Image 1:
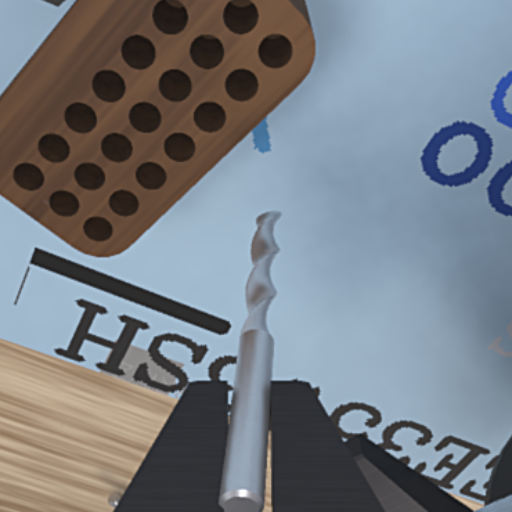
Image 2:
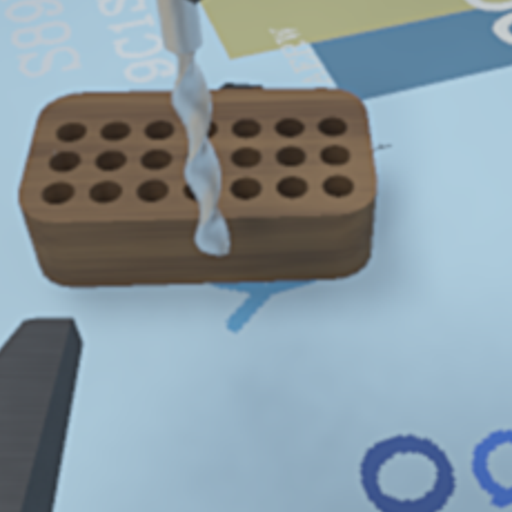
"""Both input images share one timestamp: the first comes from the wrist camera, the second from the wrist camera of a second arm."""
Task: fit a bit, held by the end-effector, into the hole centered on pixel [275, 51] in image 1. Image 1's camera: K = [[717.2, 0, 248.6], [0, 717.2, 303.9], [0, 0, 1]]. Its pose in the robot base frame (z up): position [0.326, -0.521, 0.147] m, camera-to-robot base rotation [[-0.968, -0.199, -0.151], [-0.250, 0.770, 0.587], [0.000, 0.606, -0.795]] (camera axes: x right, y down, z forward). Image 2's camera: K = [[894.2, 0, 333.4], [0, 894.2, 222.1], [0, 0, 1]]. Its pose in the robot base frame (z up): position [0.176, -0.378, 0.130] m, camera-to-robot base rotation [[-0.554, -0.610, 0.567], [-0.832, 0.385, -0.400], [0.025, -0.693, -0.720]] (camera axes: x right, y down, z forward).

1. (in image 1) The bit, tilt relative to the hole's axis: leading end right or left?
right
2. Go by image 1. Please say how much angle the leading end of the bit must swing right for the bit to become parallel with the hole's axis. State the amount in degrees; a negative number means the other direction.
-4
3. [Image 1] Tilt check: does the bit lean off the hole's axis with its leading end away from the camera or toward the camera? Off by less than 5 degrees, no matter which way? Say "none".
none
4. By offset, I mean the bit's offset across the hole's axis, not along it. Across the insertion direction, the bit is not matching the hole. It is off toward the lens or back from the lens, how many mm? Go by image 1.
Back from the lens, 39.5 mm.
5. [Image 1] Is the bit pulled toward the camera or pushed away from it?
pushed
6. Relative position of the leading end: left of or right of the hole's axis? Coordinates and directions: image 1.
left
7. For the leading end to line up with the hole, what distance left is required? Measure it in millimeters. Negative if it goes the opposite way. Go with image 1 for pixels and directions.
-4.1
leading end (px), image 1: (268, 217)
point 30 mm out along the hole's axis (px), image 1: (279, 100)
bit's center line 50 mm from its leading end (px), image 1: (257, 339)
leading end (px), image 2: (213, 248)
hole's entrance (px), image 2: (338, 186)
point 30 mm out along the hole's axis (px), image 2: (342, 88)
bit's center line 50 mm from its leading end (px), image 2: (183, 48)
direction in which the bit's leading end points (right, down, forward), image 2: [0.01, 0.73, 0.68]
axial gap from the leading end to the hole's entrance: 8.3 mm
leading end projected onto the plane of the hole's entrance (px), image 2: (215, 273)
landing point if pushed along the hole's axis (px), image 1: (267, 201)
